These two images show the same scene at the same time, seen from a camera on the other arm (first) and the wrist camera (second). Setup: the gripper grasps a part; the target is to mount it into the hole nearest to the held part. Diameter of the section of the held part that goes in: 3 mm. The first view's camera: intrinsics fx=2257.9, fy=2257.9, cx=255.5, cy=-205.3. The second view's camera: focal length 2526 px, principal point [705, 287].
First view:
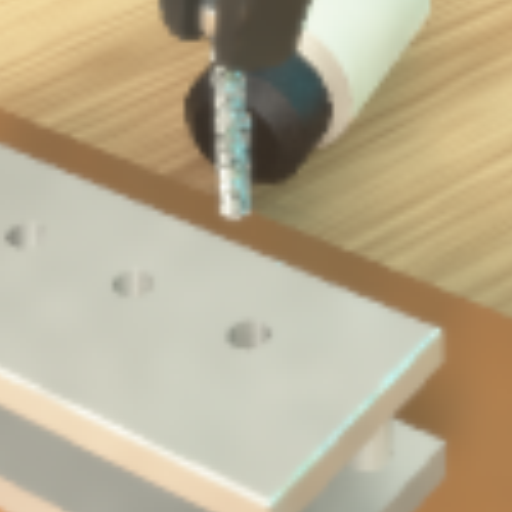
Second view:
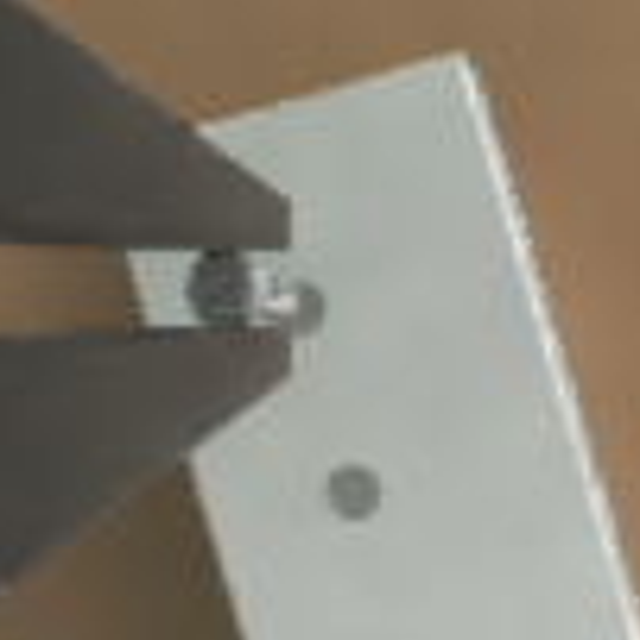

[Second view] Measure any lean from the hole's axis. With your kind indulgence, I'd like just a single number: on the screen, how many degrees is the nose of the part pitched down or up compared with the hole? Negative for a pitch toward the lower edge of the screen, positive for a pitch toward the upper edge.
-2°

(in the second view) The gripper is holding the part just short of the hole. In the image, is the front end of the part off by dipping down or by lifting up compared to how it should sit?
down

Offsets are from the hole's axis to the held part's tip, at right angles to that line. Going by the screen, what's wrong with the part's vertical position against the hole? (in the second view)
It's high

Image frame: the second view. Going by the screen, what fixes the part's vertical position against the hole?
Bring it lower

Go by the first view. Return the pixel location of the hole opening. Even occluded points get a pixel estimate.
[248, 334]

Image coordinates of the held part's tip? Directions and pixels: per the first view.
[236, 208]

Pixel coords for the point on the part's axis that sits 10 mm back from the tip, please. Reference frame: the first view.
[231, 121]

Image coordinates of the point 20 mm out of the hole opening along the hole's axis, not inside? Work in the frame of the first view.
[235, 165]

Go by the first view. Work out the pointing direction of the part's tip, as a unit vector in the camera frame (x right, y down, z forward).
[0.04, 0.88, 0.47]

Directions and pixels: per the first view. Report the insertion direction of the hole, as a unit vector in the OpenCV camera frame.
[0.06, 0.89, 0.45]

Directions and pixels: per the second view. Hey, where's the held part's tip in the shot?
[278, 299]

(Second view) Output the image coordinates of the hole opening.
[297, 308]

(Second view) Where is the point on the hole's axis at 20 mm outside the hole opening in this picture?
[257, 311]

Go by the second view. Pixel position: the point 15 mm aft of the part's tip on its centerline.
[244, 292]

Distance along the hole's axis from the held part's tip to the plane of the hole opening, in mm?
15.9 mm

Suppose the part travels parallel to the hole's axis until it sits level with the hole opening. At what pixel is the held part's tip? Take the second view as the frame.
[308, 298]

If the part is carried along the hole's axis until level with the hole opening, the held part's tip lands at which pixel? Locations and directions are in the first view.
[246, 342]

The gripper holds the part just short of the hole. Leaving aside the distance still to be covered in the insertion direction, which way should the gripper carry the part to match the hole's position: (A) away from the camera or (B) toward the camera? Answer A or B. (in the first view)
A
